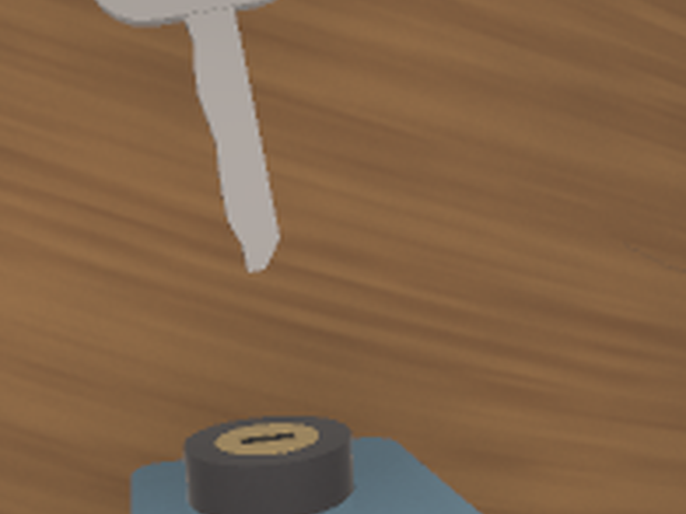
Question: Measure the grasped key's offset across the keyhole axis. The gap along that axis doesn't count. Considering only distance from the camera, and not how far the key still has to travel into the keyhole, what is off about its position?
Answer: It is too close to the camera
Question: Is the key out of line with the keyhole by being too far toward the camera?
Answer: Yes
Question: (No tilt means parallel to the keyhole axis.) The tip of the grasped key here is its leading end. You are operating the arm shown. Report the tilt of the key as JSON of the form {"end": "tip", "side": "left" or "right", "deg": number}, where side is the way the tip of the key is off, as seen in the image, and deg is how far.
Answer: {"end": "tip", "side": "right", "deg": 6}
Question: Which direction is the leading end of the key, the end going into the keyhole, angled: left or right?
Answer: right
